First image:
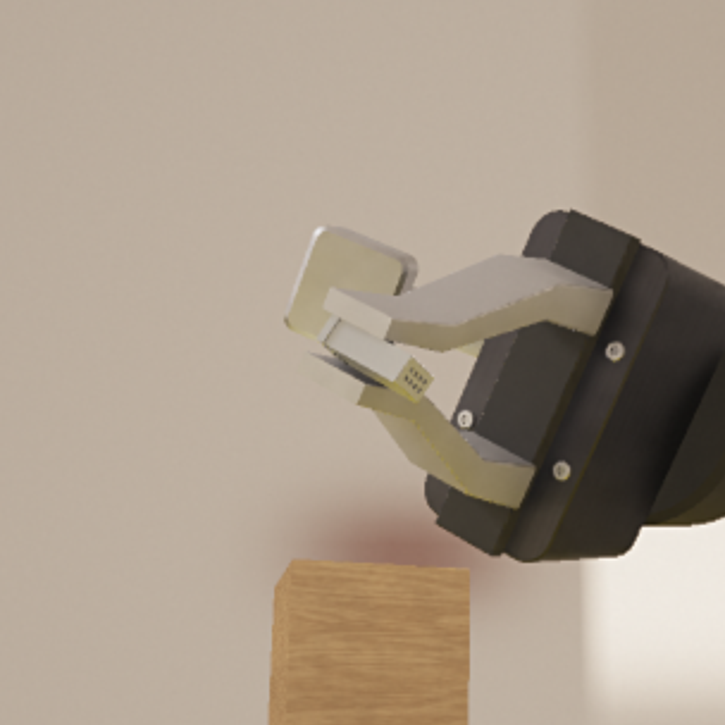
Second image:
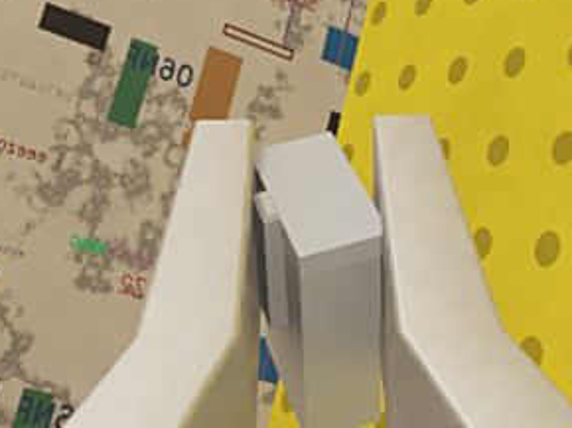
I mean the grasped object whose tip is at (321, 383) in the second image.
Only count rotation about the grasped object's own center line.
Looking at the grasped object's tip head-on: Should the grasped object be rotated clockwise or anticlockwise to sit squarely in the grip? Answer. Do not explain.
Anticlockwise
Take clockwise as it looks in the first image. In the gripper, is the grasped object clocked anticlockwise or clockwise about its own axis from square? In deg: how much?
Clockwise, 19°
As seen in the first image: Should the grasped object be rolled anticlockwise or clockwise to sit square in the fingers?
Anticlockwise
